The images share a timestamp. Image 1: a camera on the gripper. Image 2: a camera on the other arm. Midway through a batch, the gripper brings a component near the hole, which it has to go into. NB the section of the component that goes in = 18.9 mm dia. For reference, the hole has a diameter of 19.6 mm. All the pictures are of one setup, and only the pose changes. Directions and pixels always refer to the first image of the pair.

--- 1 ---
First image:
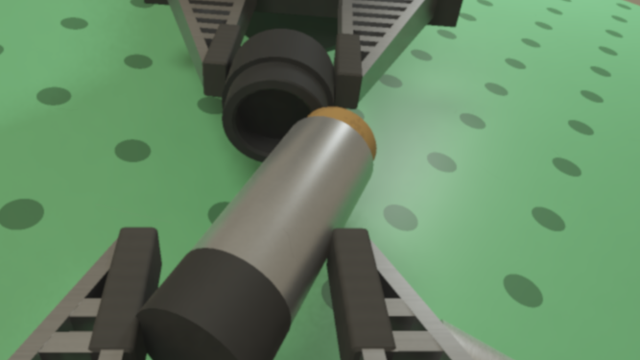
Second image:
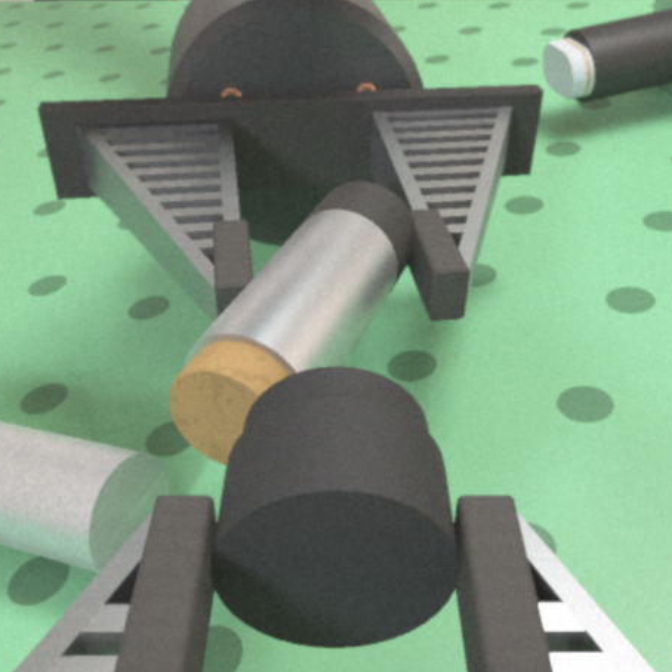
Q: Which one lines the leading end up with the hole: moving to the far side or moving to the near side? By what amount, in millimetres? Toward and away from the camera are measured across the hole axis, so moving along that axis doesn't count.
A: near side, 0.2 mm
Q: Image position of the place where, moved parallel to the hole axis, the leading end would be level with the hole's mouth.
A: [339, 131]
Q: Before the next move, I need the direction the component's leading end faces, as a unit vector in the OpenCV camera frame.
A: [0.46, -0.52, 0.72]

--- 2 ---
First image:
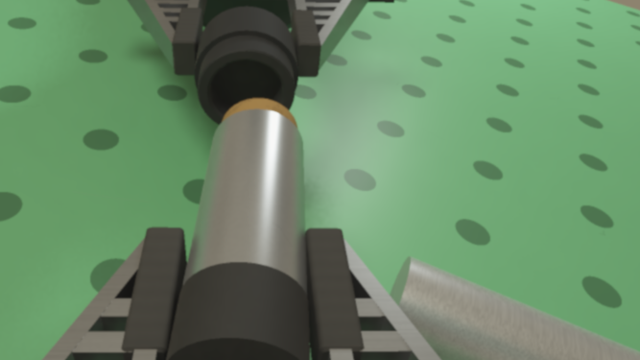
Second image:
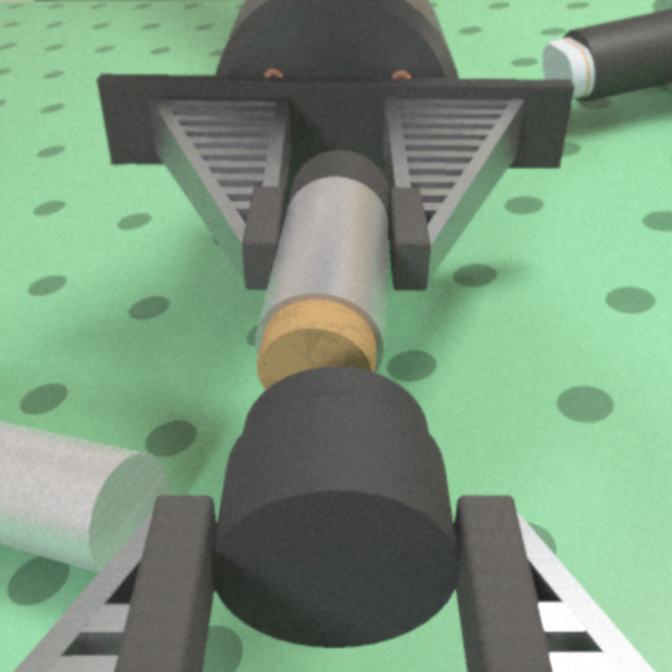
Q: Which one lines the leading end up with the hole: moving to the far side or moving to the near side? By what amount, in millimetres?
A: near side, 0.7 mm
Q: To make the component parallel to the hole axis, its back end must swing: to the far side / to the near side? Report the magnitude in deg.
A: far side, 0.3°
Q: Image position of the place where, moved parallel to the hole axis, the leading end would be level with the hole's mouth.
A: [258, 95]
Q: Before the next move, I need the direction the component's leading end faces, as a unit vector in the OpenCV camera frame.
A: [0.04, -0.59, 0.81]

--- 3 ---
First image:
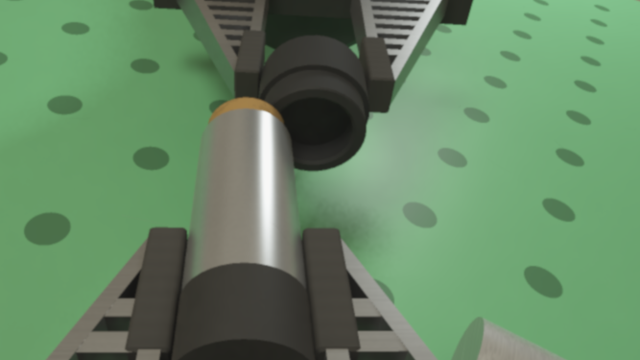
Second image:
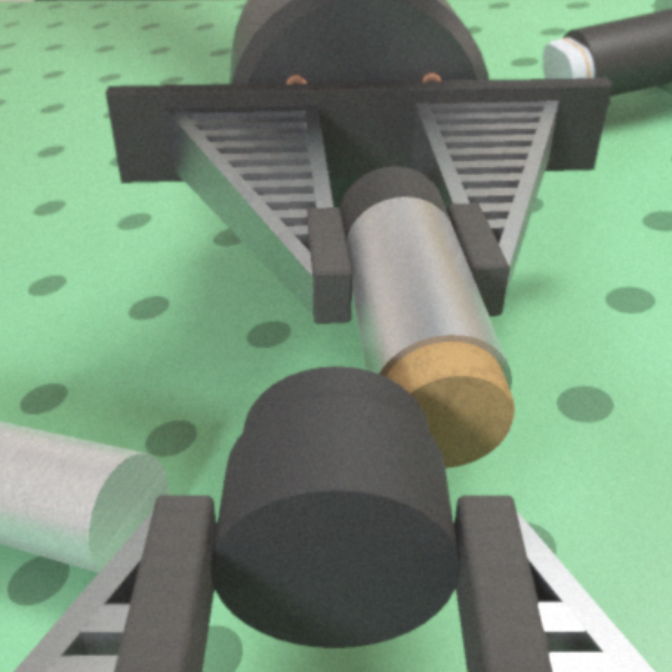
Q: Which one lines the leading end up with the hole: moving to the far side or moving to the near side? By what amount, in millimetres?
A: far side, 1.1 mm
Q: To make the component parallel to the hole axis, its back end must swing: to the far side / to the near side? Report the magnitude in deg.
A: far side, 0.9°
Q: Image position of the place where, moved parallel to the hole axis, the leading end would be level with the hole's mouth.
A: [246, 124]
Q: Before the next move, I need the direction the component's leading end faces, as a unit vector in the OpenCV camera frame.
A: [-0.02, -0.59, 0.80]
